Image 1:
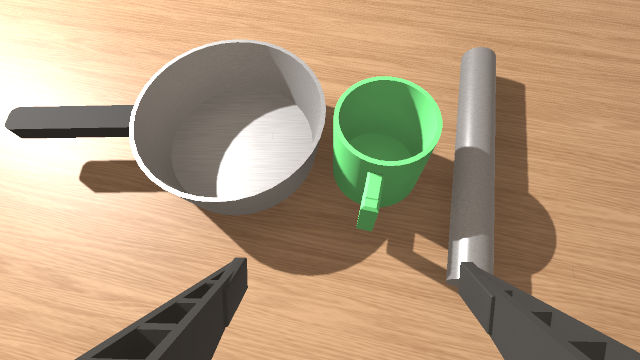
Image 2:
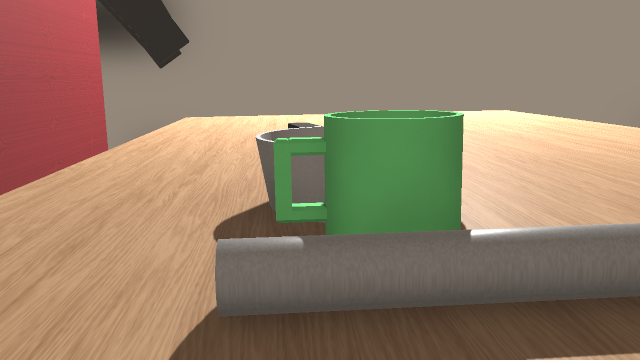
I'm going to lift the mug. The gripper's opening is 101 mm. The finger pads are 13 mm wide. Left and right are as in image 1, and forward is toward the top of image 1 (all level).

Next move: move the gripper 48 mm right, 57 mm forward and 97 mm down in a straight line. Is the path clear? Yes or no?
No
